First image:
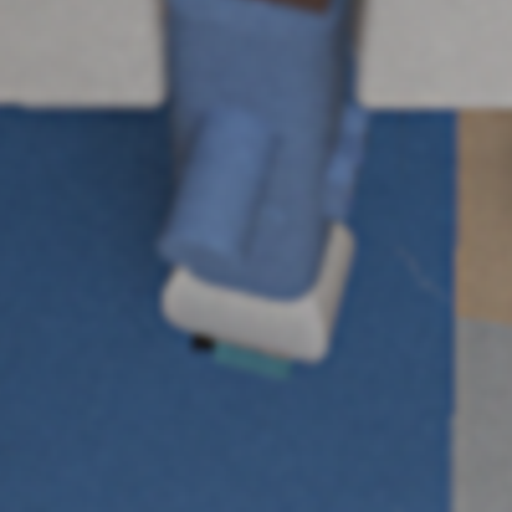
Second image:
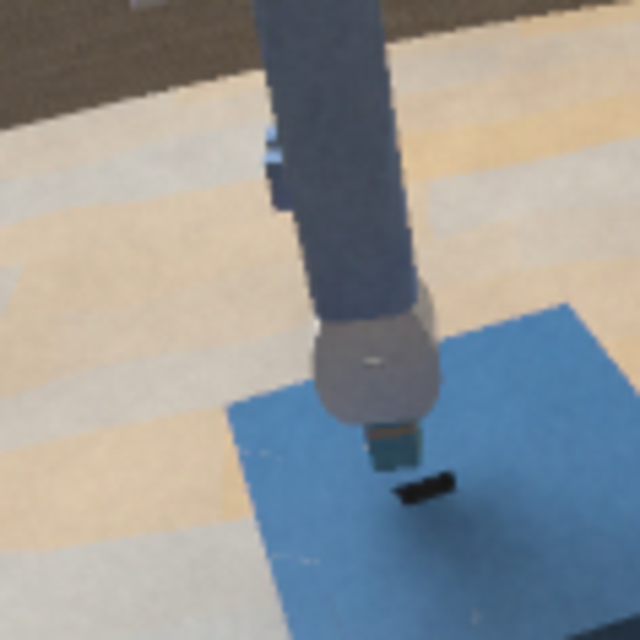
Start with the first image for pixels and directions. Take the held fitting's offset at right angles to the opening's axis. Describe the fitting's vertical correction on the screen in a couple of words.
Move it up
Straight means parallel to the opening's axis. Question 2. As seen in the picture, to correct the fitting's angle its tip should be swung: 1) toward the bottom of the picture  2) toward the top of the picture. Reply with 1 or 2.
2
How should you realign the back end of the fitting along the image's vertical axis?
Tilt it down
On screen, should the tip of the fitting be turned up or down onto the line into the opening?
up
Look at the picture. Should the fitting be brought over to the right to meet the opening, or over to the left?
left
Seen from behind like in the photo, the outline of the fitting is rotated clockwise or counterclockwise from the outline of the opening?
clockwise
